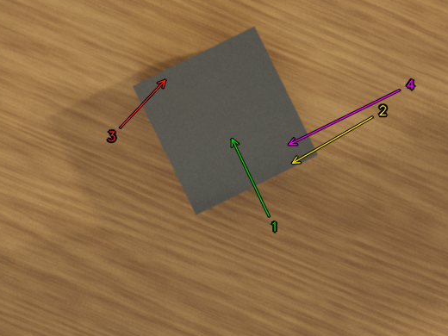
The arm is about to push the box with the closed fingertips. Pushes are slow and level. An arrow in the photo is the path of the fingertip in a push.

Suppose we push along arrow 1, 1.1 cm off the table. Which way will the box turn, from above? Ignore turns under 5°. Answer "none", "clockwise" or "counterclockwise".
none
